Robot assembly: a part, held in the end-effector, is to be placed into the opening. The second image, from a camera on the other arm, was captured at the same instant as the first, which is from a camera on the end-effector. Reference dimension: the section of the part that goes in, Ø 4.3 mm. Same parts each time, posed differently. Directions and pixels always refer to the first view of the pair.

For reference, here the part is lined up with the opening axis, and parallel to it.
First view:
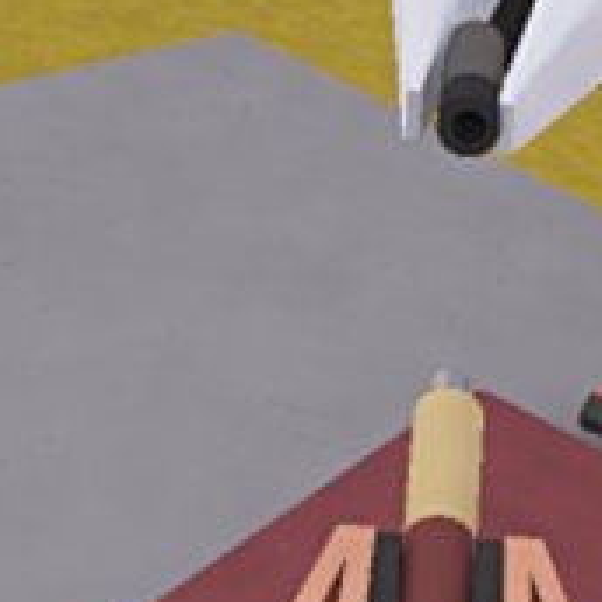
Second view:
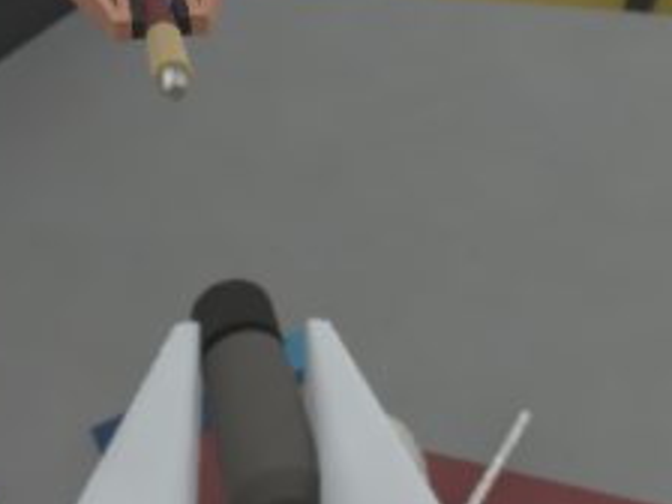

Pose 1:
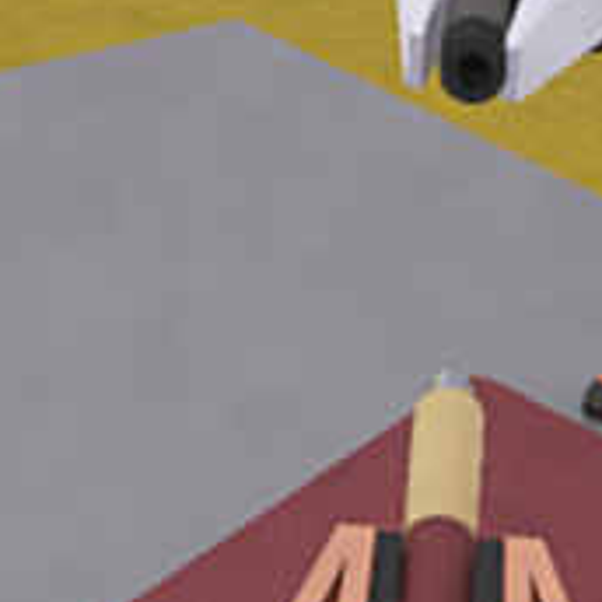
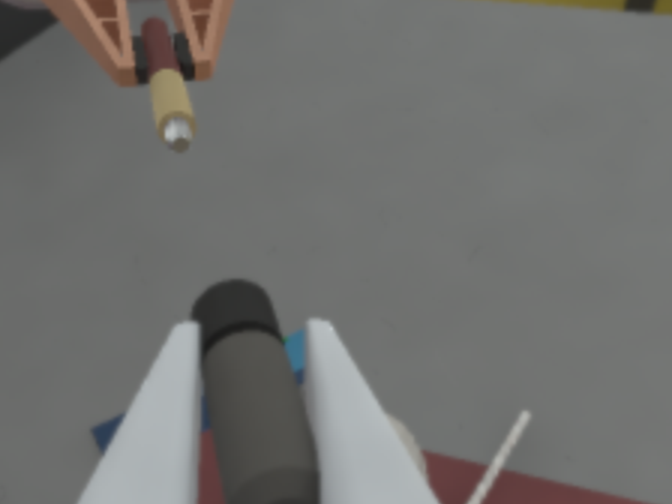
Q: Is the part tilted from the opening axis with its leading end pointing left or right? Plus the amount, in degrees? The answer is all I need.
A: 0 deg

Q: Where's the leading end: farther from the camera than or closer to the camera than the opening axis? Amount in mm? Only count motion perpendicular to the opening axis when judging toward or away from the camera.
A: Farther, 8.5 mm

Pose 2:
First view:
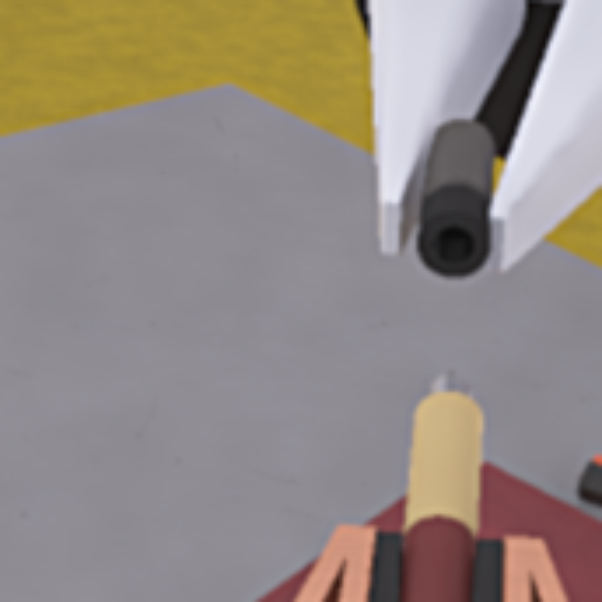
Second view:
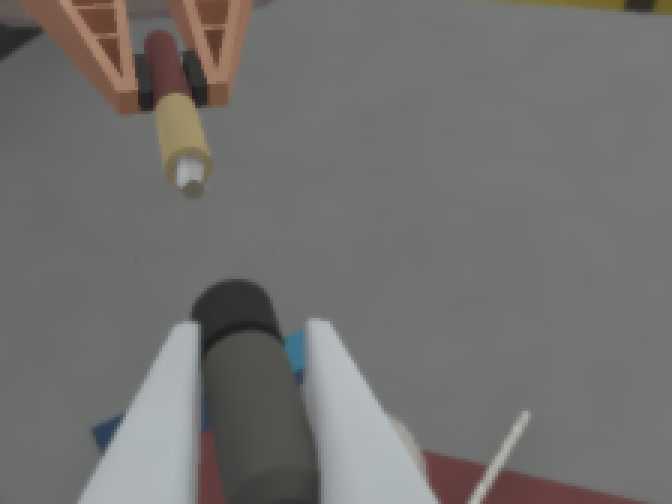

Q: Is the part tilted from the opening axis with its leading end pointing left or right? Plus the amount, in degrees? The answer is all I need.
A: 0 deg

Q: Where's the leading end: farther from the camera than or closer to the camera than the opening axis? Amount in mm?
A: Farther, 0.8 mm

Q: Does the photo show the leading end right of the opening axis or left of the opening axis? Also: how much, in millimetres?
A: Right, 0.8 mm
